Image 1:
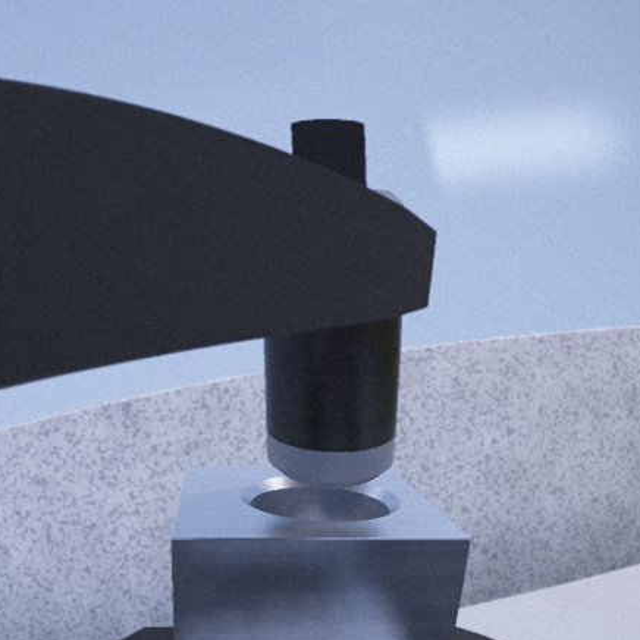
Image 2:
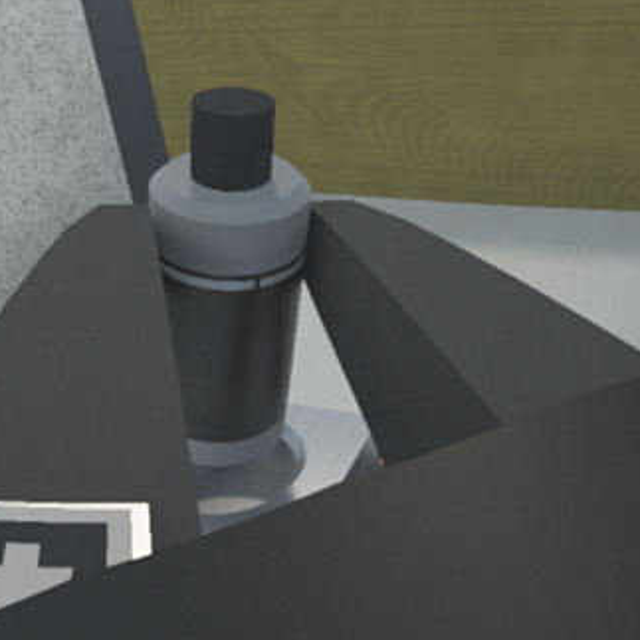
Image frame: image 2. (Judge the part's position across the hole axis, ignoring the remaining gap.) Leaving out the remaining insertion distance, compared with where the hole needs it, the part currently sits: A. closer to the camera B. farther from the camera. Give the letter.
B
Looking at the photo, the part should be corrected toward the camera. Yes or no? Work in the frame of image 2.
Yes
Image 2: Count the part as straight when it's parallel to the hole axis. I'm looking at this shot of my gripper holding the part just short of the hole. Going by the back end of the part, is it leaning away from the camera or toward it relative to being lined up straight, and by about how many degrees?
Toward the camera, 9.0°
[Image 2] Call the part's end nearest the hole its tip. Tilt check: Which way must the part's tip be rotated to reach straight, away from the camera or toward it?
The tip must be rotated 9.0° toward the camera.
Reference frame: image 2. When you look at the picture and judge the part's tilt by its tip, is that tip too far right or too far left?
The tip is too far left.
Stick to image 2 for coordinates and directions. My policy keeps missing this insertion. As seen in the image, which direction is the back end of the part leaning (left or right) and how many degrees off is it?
Right, 7.6 degrees
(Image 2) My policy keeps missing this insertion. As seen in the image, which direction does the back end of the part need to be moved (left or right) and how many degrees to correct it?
Left, 7.6 degrees
